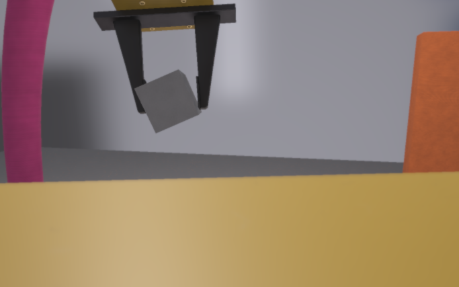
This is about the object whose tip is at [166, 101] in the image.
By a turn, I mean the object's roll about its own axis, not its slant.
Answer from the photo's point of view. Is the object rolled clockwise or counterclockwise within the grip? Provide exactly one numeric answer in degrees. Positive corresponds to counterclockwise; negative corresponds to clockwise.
19.0

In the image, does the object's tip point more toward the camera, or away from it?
Toward
